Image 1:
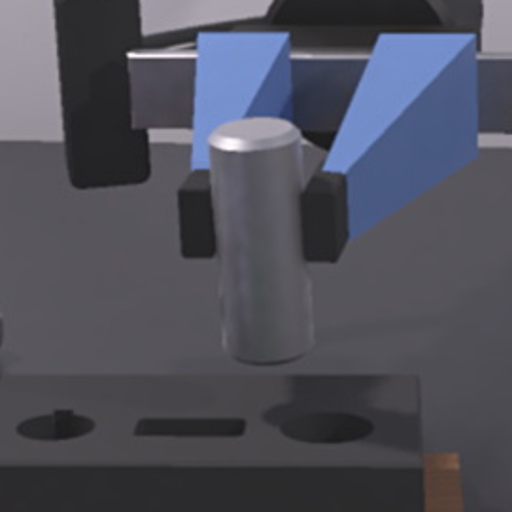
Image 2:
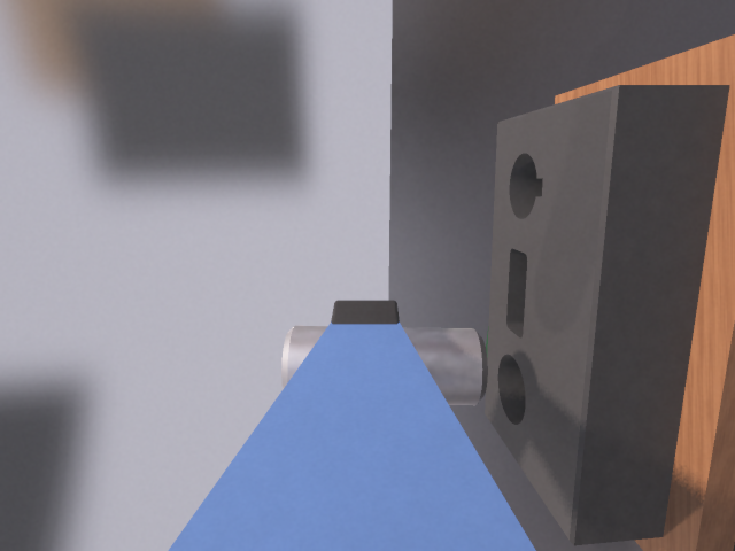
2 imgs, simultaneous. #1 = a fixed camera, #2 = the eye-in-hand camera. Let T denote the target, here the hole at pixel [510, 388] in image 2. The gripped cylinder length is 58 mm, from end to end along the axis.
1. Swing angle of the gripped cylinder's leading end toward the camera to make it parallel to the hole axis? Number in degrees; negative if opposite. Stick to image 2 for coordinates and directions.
-4
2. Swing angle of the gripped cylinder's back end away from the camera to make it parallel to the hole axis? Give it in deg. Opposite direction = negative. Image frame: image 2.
-4
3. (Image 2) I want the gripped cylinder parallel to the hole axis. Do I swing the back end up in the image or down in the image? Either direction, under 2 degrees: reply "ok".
down
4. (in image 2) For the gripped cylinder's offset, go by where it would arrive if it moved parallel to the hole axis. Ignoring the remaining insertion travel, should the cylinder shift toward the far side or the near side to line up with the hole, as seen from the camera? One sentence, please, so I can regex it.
It should shift toward the far side.
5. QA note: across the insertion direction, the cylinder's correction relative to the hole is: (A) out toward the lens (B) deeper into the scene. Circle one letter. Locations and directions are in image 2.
B
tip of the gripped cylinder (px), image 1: (269, 351)
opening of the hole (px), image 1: (326, 427)
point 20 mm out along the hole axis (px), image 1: (325, 348)
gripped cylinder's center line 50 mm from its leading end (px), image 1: (255, 160)
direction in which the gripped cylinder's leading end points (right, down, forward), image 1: [0.08, 0.97, 0.25]
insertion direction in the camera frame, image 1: [0.03, 0.99, 0.16]
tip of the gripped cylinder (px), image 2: (479, 366)
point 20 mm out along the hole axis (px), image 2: (453, 392)
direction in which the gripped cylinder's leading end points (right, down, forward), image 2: [1.00, 0.02, 0.01]
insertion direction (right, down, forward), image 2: [0.99, -0.04, 0.09]
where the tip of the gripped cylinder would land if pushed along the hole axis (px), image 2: (529, 363)
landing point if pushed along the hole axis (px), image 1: (270, 411)
